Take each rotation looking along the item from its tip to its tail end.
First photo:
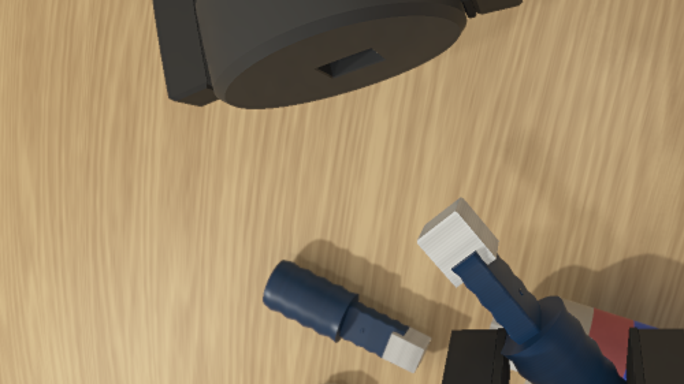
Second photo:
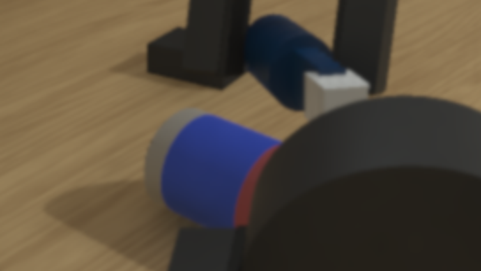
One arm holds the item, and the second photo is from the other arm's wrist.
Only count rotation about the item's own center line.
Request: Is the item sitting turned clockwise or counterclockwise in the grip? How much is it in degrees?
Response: Counterclockwise, 3°
